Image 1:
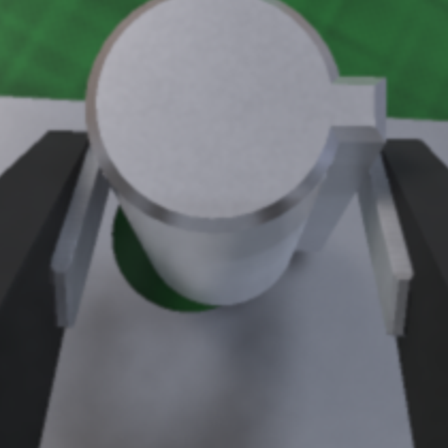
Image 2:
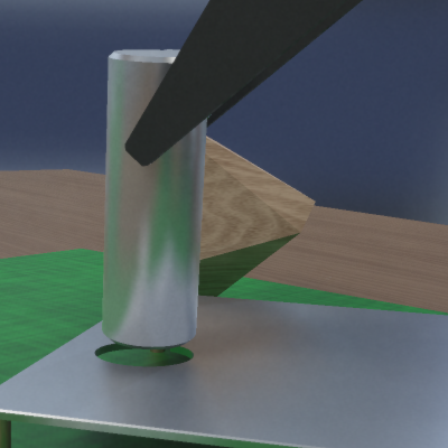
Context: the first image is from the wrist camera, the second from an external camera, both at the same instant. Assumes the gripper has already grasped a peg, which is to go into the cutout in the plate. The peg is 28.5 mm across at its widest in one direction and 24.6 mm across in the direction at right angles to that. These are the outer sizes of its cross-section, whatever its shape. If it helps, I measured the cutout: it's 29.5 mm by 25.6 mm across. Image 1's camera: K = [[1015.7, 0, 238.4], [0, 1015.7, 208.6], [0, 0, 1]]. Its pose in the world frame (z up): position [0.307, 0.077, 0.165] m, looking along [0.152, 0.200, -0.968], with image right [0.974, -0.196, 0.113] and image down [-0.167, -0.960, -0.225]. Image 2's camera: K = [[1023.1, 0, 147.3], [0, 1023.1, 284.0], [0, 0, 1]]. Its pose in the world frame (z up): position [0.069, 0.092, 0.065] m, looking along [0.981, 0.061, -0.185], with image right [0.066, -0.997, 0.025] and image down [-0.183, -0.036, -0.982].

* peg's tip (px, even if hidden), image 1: [220, 230]
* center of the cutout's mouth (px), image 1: [188, 236]
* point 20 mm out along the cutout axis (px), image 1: [197, 209]
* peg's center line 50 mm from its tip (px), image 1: [217, 157]
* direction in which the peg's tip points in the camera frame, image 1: [-0.01, 0.19, 0.98]
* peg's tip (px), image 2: [148, 334]
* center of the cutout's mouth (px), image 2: [144, 353]
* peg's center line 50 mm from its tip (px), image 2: [156, 144]
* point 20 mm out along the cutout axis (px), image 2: [146, 277]
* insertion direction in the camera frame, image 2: [-0.02, 0.98, 0.19]
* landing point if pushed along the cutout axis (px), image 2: [148, 348]
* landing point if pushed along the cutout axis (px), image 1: [218, 235]

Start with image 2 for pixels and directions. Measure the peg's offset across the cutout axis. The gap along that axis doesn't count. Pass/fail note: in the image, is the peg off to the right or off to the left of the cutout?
Off to the right

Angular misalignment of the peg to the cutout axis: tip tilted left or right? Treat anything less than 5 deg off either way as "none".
none

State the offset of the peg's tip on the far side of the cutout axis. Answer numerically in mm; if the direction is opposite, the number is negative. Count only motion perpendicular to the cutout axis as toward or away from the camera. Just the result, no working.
+4.8

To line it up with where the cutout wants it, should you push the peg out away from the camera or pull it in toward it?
Pull in

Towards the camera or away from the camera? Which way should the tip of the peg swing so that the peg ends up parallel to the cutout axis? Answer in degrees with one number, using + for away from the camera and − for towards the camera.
-6
